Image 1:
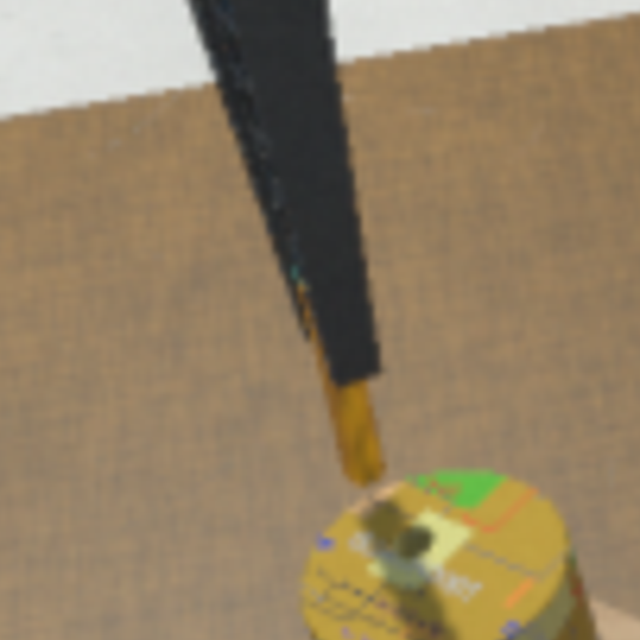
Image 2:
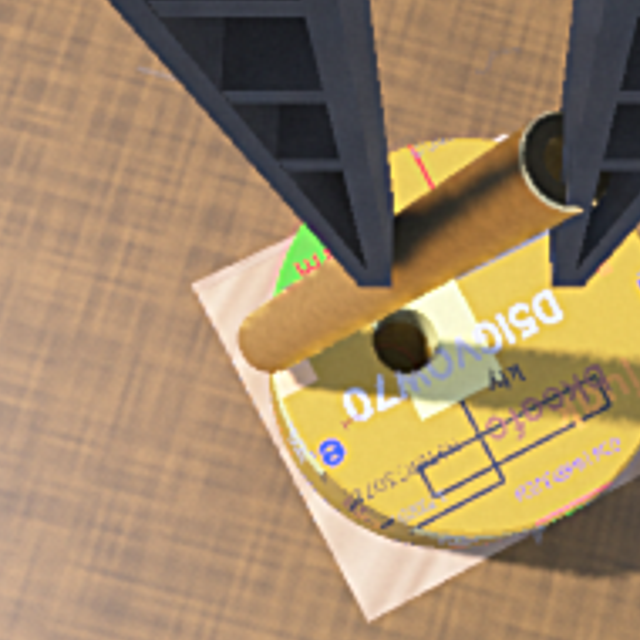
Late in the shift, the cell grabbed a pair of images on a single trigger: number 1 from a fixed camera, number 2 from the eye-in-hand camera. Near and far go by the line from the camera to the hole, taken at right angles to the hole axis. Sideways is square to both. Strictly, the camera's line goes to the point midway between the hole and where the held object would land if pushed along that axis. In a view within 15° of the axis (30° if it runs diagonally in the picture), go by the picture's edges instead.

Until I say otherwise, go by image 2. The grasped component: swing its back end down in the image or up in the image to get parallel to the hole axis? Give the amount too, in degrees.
down, 1°
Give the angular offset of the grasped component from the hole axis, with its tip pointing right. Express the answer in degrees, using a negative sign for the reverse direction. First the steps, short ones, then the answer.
Tip at [270, 340]
50 mm back along its center line: [467, 220]
If it were straight, that would be at [273, 219]
The difference has a component of 195.6 px right
At about 13.26 px/mm, that's 195.6 / 13.26 = 14.8 mm
Its back end leans asin(14.8 / 50) = 17° that way, so its tip points left
Answer: -17
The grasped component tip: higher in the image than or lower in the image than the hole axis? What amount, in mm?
lower, 1.5 mm
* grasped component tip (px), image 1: [364, 468]
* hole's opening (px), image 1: [412, 541]
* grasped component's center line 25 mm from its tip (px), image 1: [348, 397]
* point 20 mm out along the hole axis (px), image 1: [384, 462]
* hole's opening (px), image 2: [405, 340]
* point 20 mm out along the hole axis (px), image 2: [424, 303]
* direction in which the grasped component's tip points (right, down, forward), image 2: [-0.42, 0.17, 0.89]
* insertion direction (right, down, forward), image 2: [-0.13, 0.16, 0.98]
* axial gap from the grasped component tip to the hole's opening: 6.0 mm
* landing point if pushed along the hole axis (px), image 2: [269, 350]
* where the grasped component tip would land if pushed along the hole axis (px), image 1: [372, 491]
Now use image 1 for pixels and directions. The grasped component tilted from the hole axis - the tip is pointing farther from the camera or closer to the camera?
farther
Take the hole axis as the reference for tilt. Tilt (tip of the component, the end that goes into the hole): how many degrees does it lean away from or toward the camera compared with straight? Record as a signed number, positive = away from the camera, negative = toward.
17°
